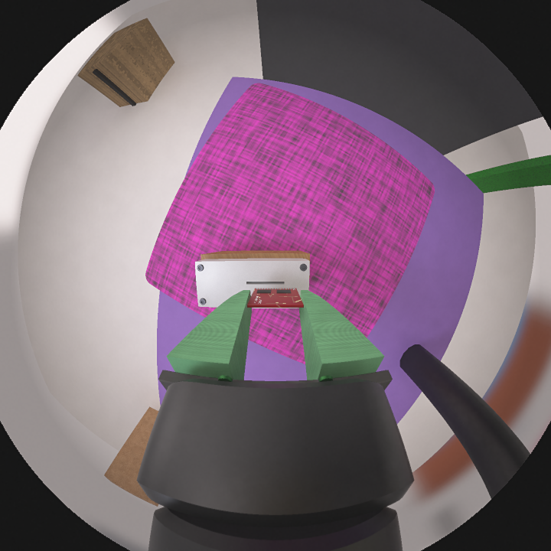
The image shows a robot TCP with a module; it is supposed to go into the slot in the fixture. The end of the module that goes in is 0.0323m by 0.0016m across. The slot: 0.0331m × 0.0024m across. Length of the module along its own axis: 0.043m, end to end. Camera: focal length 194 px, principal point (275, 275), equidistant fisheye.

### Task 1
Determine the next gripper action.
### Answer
Shift the module 9.0 mm left and 1.4 mm up in the image. Then slide it straight in.
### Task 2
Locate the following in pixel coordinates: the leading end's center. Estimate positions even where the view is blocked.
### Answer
(275, 288)
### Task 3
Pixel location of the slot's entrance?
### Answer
(265, 282)
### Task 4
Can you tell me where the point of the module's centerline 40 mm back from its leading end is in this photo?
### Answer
(275, 305)
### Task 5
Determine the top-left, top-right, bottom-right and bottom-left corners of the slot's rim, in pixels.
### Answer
(246, 281), (284, 281), (284, 284), (246, 284)
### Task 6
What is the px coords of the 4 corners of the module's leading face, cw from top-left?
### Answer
(254, 287), (296, 287), (296, 289), (254, 289)
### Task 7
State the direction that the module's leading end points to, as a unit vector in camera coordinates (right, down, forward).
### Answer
[0.00, -0.17, 0.99]
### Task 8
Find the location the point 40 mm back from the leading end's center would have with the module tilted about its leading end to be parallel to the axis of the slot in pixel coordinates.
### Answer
(275, 305)
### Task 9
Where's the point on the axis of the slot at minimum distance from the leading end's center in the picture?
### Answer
(264, 287)
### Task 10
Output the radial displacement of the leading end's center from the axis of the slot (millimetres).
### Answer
9.1 mm
